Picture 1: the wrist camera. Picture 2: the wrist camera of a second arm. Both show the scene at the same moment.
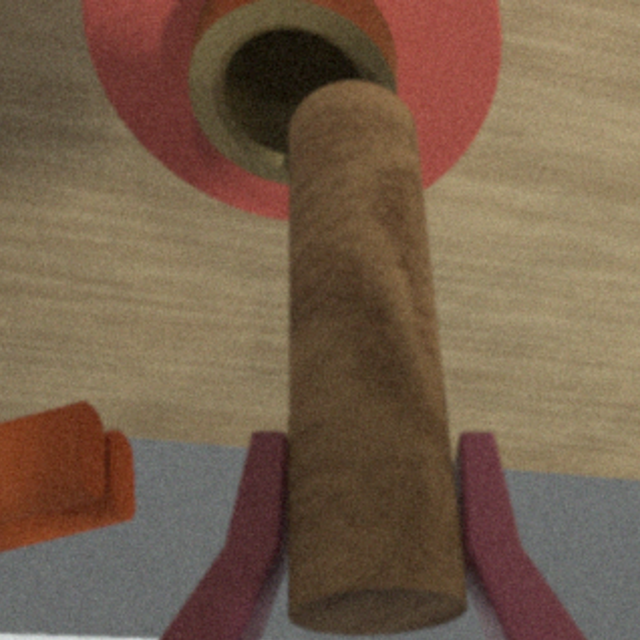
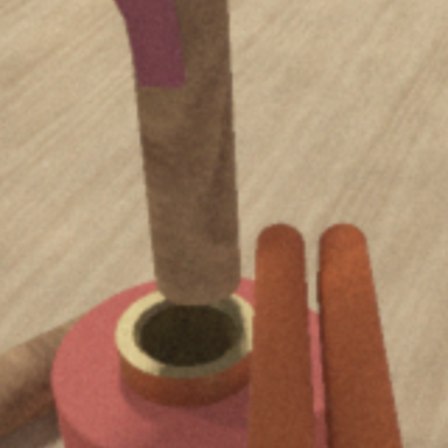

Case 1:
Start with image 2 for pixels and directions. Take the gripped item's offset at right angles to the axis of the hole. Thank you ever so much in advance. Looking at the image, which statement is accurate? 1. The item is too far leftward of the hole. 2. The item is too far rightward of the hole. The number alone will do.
2
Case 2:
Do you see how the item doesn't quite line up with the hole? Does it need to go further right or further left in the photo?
It needs to go further left.
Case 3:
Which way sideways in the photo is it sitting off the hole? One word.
right
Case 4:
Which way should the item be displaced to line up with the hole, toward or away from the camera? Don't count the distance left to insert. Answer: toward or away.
toward
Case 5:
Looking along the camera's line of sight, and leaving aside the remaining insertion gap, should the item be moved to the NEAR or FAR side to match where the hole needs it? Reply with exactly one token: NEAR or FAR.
NEAR
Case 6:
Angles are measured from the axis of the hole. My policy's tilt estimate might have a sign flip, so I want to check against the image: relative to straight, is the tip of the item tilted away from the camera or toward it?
The tip is tilted toward the camera.
